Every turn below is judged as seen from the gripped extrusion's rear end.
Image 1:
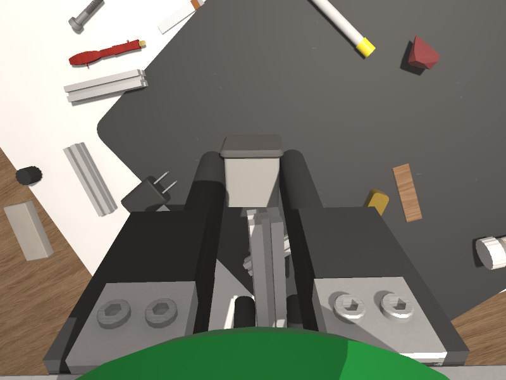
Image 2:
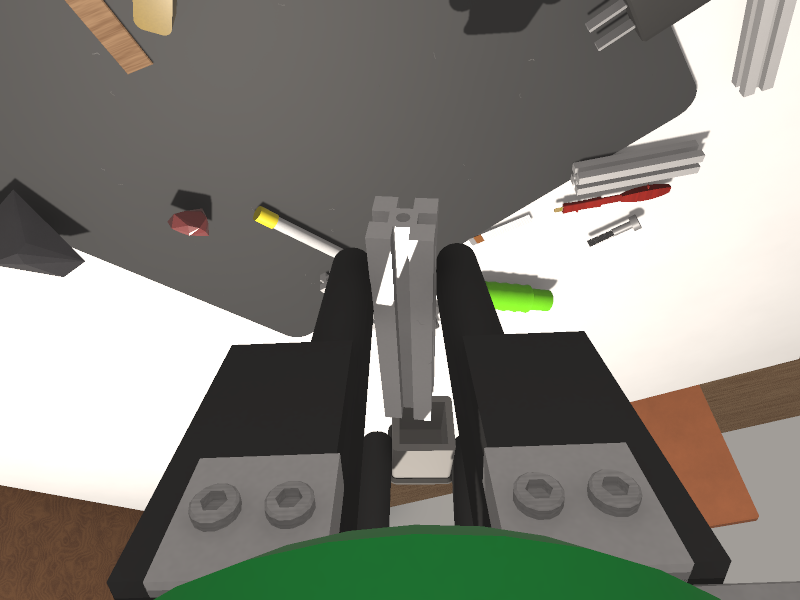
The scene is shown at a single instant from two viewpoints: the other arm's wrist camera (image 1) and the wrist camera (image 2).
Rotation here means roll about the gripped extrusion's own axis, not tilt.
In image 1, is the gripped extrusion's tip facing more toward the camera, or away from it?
toward

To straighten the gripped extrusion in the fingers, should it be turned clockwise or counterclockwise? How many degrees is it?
counterclockwise, 8°
